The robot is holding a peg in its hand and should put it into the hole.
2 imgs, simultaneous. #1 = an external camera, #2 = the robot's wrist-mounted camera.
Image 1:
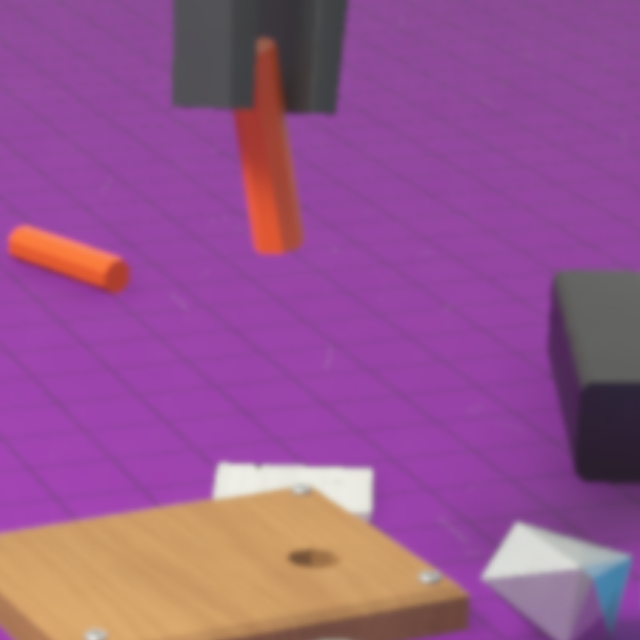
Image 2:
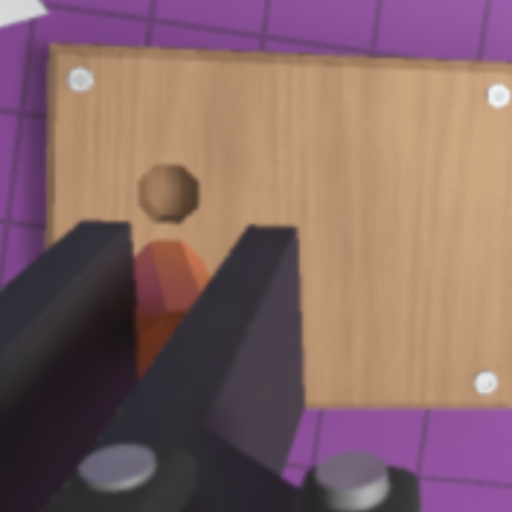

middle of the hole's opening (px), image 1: (314, 557)
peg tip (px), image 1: (279, 244)
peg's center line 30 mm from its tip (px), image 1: (255, 90)
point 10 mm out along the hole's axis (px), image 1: (316, 508)
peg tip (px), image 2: (165, 275)
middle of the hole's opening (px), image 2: (168, 194)
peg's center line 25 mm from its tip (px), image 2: (178, 322)
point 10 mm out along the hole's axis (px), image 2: (158, 203)
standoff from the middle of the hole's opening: 6.30 cm
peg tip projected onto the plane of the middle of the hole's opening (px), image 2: (226, 196)
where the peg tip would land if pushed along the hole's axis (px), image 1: (270, 565)
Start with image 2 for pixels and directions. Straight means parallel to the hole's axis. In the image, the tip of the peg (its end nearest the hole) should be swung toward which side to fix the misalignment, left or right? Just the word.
right
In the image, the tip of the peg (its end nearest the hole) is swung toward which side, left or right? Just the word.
left
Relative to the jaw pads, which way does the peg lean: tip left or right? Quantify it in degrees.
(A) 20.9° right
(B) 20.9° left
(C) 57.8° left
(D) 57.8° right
B
